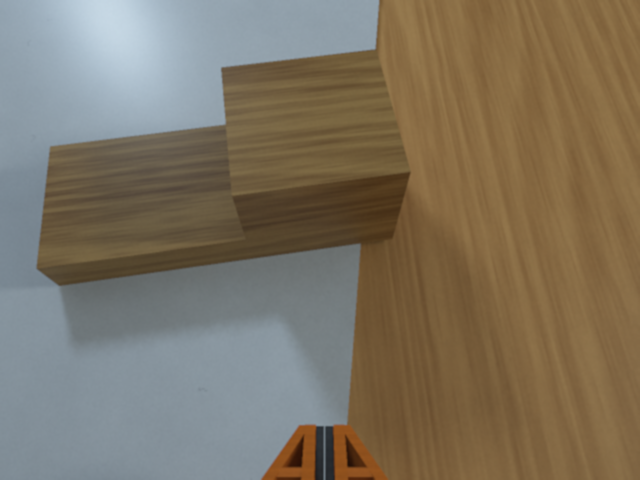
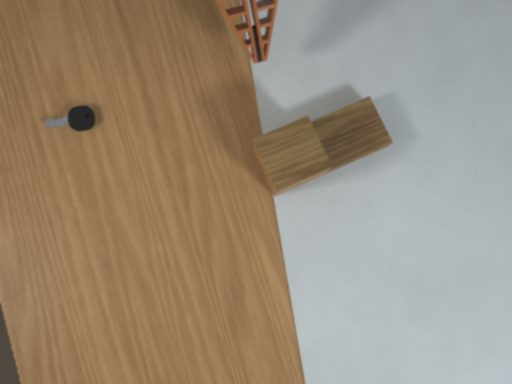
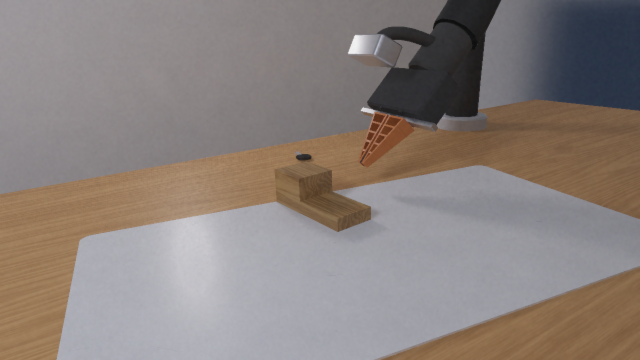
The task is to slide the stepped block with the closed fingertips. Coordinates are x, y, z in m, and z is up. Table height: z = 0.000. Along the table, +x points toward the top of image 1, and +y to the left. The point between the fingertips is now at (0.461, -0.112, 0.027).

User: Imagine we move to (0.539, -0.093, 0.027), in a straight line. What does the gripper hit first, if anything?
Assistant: The stepped block

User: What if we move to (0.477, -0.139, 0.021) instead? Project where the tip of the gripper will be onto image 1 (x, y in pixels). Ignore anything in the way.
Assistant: (446, 367)
